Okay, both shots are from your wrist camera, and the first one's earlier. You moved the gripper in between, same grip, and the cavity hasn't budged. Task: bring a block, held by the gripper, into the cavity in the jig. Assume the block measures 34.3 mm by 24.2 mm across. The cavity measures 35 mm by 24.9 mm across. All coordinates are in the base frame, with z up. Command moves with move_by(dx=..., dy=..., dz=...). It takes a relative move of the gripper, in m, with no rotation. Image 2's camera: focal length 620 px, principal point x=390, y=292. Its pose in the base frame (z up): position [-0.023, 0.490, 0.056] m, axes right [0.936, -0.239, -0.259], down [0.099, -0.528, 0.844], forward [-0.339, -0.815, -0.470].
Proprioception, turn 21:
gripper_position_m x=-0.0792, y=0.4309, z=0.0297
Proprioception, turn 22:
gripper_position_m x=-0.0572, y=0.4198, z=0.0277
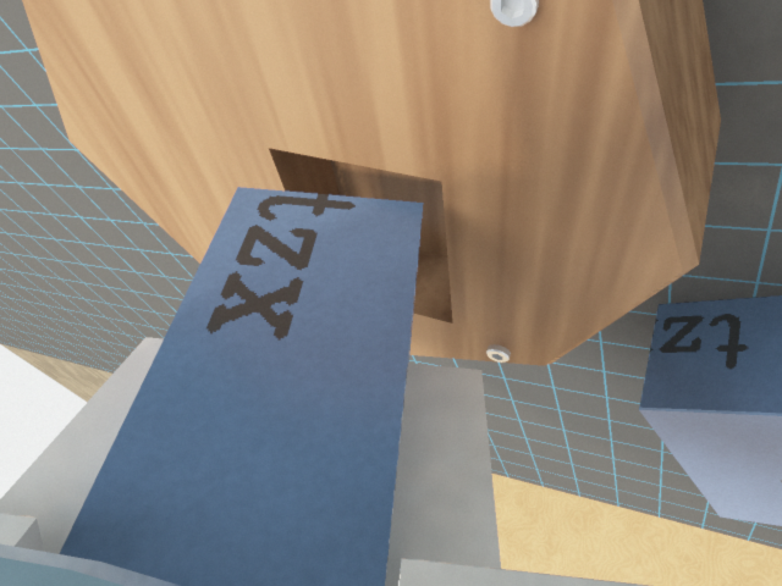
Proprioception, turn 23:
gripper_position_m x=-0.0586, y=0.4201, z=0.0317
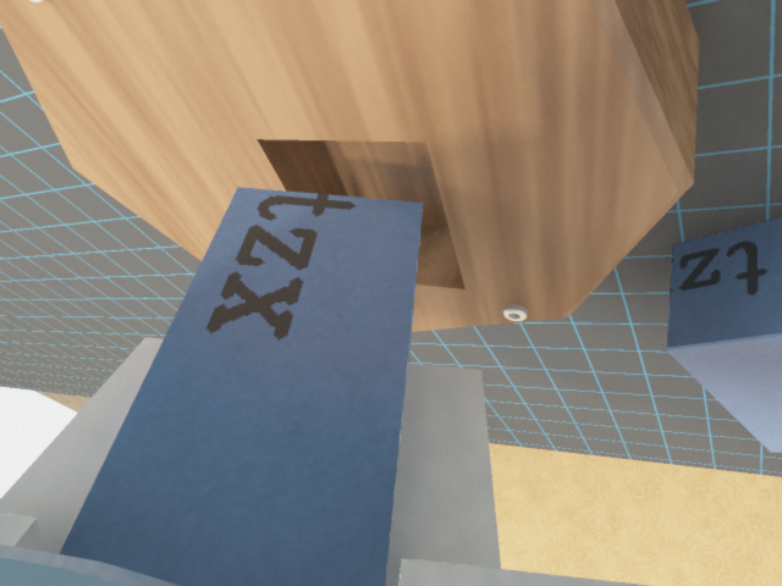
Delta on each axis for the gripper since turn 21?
x=0.0206, y=-0.0108, z=0.0020

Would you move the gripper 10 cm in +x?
move_by(dx=0.1000, dy=0.0000, dz=0.0000)
